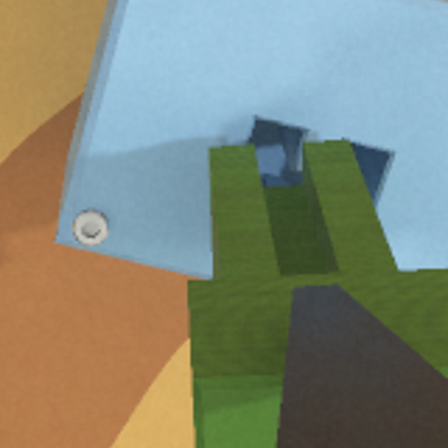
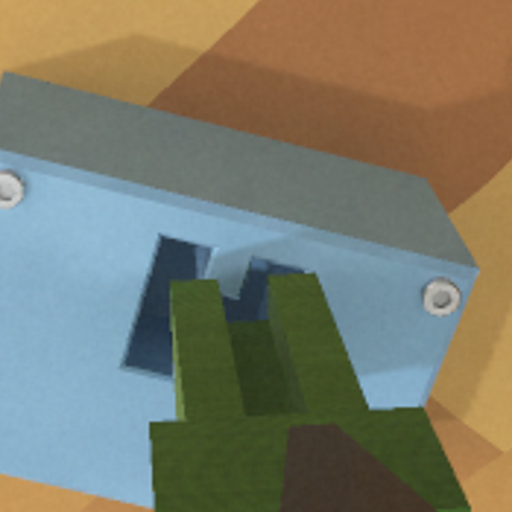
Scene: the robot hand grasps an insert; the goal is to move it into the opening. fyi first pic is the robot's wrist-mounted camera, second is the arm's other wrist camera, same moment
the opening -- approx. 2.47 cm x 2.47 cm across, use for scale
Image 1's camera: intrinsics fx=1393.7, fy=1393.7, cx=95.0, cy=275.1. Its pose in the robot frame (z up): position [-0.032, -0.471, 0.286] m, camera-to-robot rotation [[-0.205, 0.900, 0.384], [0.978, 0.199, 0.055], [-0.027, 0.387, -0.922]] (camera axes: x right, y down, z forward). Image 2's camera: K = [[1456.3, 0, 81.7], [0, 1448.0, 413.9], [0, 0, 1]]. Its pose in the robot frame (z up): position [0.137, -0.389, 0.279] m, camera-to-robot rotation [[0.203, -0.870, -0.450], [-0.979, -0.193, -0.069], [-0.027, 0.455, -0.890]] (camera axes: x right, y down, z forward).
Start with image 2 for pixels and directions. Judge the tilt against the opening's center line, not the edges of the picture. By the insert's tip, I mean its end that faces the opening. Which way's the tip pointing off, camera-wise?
Away from the camera.
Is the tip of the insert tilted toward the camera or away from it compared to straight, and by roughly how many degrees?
Away from the camera, 2°
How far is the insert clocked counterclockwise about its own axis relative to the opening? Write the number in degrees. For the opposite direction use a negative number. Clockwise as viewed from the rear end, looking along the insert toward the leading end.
18
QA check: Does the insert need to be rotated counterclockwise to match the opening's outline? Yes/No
No
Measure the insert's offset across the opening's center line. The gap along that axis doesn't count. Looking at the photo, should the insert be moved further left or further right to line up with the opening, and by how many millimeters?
Further left, 4.6 mm
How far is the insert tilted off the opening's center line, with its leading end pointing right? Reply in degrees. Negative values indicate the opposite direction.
-1
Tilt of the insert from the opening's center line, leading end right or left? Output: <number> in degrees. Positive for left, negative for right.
1
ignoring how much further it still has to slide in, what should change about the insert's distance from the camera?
make it closer
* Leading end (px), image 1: (279, 208)
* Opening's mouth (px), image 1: (302, 201)
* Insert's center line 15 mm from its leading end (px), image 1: (286, 242)
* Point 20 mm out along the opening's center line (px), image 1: (316, 242)
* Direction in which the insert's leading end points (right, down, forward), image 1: [0.04, -0.42, 0.91]
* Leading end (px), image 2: (244, 344)
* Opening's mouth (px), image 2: (212, 320)
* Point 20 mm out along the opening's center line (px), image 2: (219, 370)
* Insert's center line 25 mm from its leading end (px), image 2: (258, 406)
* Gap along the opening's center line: 7.1 mm
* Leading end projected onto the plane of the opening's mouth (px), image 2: (241, 327)
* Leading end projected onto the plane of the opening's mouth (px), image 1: (275, 194)
